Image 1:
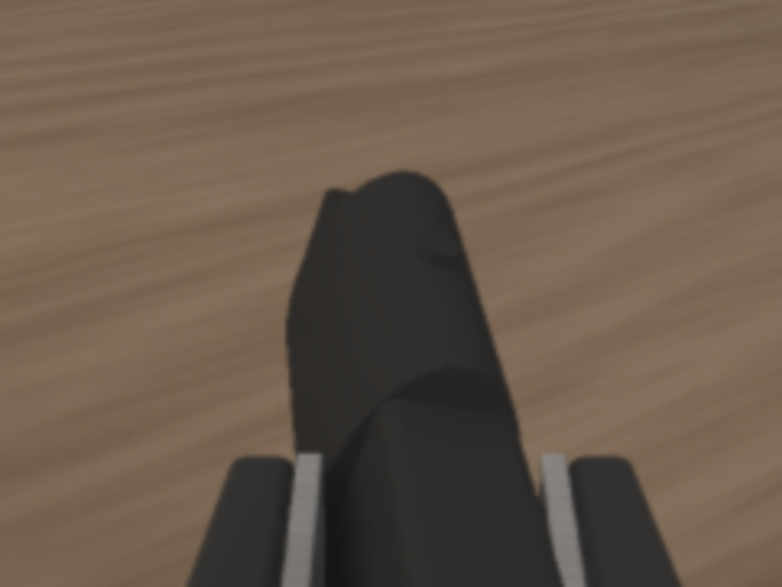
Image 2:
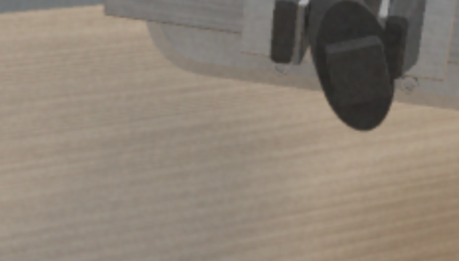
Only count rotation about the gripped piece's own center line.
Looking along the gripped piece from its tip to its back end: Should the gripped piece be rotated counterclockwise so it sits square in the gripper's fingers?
no
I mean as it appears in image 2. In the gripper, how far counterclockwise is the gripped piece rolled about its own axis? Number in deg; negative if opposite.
18
